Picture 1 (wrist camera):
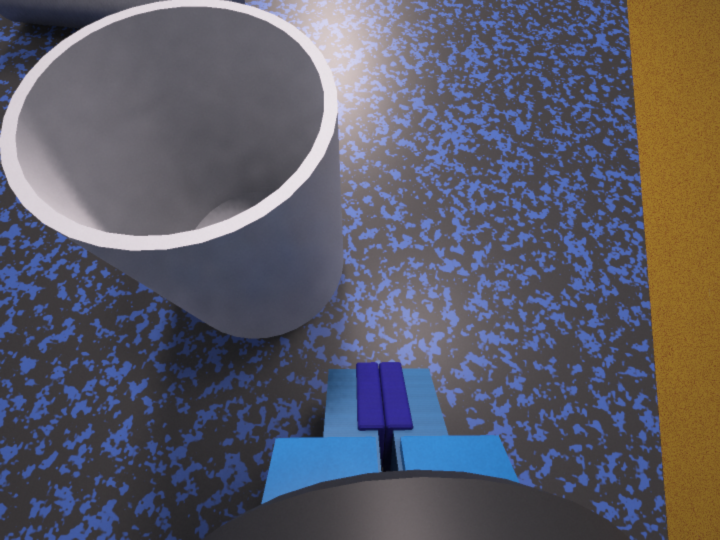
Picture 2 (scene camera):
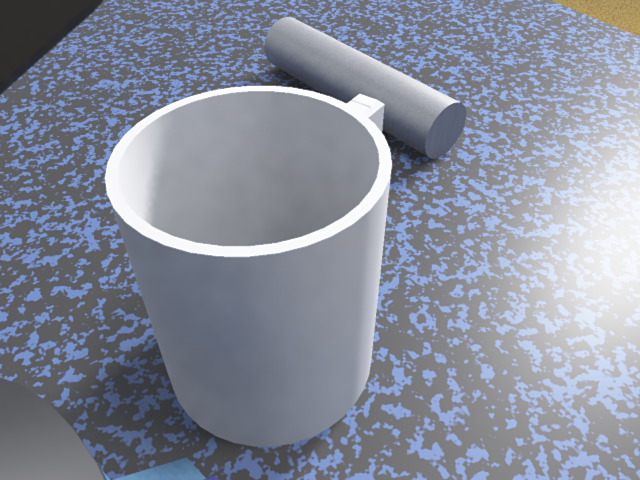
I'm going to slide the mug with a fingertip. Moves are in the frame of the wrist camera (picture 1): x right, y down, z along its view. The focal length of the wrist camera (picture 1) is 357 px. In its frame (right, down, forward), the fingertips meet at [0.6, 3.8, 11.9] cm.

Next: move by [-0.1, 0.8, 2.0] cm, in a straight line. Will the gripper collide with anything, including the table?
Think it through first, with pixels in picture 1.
Path of the gripper's tip: [377, 384] to [373, 388]
Height above the table: 4.8 cm to 2.6 cm
Nothing is in the way.
Answer: No.
